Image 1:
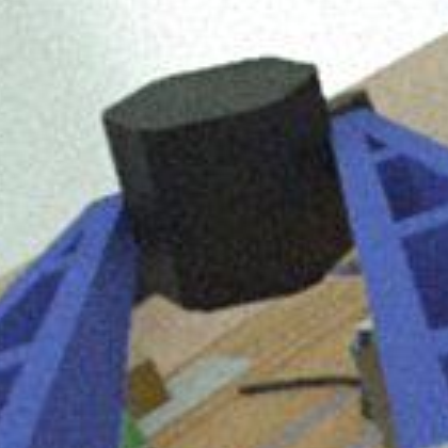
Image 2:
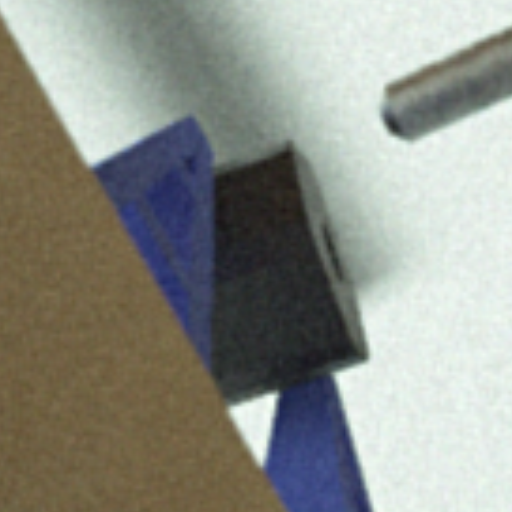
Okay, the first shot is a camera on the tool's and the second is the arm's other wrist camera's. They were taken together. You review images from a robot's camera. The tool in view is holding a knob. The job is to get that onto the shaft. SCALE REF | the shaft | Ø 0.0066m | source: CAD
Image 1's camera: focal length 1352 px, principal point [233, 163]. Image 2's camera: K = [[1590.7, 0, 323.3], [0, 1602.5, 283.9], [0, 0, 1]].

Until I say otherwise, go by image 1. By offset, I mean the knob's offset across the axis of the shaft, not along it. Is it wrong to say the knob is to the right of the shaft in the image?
Yes
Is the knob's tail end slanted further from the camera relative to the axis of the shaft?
no
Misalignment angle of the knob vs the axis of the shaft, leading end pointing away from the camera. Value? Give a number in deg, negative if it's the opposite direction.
5
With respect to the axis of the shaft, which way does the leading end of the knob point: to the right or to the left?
left
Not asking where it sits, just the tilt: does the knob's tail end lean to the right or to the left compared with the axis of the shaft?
right
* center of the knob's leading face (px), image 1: [251, 264]
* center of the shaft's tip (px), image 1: [370, 323]
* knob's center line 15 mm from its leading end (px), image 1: [222, 143]
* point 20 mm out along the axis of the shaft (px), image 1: [314, 164]
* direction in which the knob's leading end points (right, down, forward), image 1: [0.22, 0.93, 0.31]
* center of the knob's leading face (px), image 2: [332, 252]
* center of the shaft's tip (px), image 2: [384, 119]
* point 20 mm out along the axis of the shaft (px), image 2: [206, 201]
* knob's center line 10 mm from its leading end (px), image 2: [241, 283]
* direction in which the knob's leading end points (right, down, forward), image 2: [0.94, -0.32, -0.11]
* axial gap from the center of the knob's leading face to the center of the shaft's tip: 11.0 mm
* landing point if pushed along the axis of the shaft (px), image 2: [429, 209]
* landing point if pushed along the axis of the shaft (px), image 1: [282, 349]
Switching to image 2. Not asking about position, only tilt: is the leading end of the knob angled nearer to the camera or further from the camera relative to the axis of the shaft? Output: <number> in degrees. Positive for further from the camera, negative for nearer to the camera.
6
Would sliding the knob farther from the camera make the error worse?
Yes
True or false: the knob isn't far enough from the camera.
False
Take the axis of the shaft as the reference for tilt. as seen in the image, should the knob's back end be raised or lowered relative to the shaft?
it should be lowered.
